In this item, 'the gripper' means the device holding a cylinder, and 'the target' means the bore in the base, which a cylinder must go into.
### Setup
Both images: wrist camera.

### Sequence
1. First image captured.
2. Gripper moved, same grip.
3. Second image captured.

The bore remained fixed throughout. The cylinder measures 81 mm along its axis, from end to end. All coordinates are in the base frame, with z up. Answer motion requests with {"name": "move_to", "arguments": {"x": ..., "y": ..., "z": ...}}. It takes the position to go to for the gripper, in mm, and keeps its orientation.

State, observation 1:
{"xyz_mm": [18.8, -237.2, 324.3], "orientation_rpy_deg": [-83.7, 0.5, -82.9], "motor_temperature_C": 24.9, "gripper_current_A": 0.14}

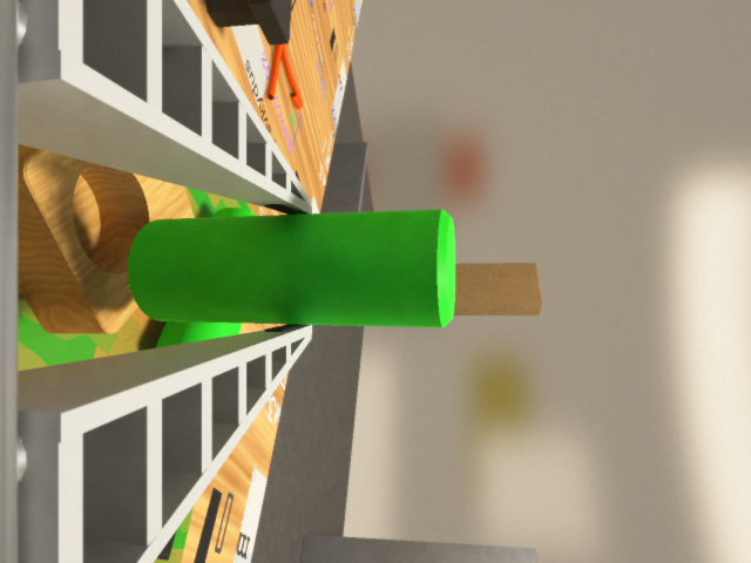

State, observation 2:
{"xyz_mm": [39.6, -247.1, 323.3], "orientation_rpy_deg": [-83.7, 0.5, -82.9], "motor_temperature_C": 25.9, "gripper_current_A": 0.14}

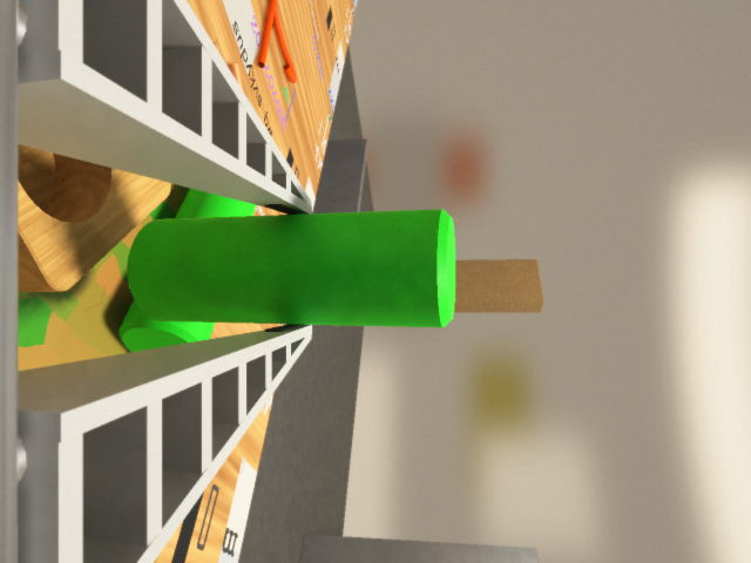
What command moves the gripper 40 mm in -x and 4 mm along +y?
{"name": "move_to", "arguments": {"x": -0.4, "y": -243.1, "z": 323.3}}
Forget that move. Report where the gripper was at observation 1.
[18.8, -237.2, 324.3]
